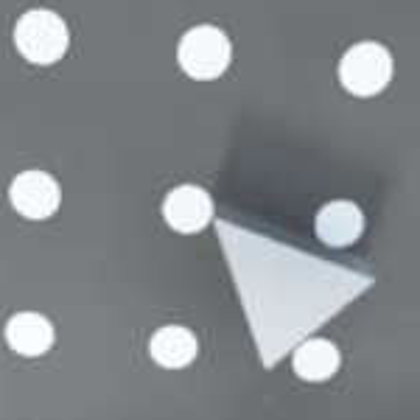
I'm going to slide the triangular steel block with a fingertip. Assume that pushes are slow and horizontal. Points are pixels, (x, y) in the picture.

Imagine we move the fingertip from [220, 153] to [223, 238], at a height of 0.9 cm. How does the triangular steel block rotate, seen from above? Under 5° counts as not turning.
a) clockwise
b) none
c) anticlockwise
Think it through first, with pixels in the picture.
In the picture, it goes mostly down.
The center of mass is at [282, 280].
The push's line passes left of the center of mass.
Pushing down, left of the center of mass, turns it counterclockwise.
Answer: c
